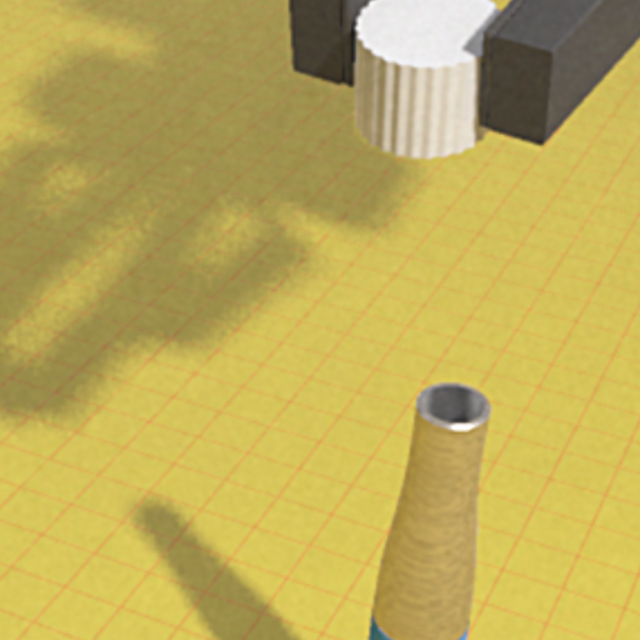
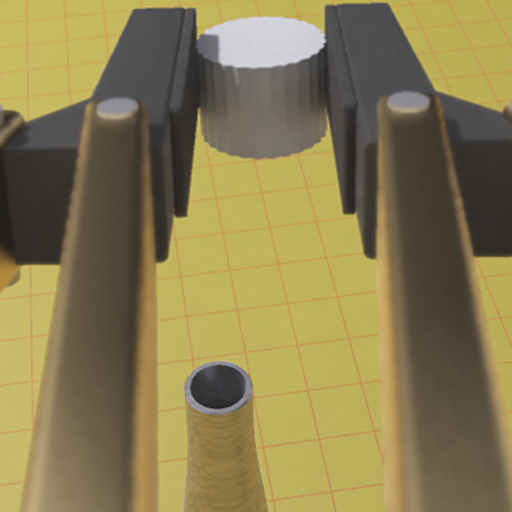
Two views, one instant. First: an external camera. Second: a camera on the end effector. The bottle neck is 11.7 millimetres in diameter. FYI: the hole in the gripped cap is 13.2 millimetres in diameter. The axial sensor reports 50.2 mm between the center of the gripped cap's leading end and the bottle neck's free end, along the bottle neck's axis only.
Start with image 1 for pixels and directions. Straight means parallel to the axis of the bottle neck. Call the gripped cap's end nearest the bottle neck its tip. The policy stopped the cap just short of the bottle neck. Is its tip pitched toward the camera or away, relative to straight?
Its tip is pitched away from the camera.

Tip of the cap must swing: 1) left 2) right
1

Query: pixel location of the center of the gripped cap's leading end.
(423,114)

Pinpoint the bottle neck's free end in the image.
(453,404)

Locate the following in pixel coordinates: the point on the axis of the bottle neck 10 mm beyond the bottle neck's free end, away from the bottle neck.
(461,353)

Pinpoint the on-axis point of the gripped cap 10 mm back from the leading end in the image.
(428,52)

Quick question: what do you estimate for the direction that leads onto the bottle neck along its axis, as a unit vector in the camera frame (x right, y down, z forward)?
[0.03, 0.74, 0.67]

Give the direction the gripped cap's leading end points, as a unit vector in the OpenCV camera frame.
[0.10, 0.64, 0.77]

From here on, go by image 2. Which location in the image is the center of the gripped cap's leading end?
(264,128)

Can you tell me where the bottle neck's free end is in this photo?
(218,386)

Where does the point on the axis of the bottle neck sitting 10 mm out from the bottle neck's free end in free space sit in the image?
(215,344)

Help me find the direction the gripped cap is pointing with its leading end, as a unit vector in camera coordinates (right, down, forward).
[0.05, 0.92, 0.39]

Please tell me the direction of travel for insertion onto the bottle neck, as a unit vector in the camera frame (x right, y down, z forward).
[0.03, 0.85, 0.53]

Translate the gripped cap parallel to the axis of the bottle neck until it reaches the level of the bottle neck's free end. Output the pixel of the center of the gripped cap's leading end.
(269,363)

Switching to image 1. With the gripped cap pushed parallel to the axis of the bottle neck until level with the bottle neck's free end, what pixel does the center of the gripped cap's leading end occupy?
(389,400)
